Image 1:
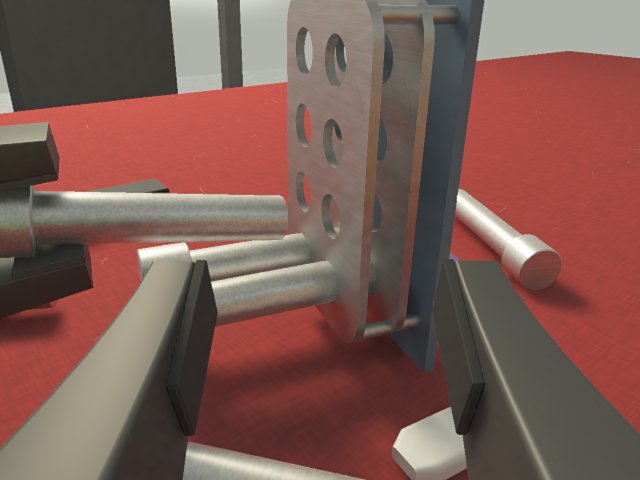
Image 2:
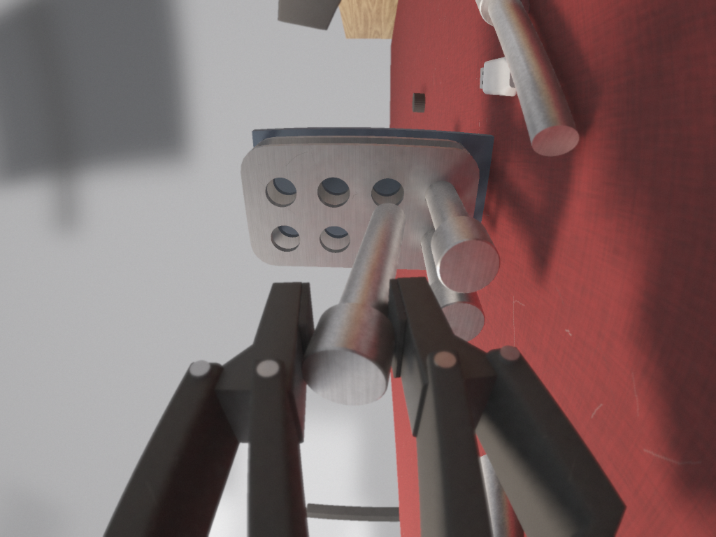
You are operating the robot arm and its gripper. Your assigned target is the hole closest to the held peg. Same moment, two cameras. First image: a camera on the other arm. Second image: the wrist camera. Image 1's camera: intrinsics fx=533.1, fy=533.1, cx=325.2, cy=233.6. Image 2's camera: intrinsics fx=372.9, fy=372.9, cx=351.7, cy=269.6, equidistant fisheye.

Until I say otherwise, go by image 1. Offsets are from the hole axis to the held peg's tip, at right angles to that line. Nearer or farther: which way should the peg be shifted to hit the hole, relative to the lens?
Nearer
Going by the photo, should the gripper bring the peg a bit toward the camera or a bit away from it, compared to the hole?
A bit toward the camera, 5 mm.
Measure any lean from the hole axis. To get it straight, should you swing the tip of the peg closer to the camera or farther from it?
closer
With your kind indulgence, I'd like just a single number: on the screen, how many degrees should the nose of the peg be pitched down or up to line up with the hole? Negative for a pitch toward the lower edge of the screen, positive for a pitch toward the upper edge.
+8°
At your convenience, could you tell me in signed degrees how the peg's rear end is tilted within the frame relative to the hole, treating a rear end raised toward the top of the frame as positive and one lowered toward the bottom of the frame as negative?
+8°
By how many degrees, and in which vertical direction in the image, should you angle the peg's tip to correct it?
8° up
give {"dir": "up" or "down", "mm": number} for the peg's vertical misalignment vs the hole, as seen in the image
{"dir": "up", "mm": 2}
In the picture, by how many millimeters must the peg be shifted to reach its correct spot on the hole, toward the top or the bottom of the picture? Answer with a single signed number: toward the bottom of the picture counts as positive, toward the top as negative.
+2 mm
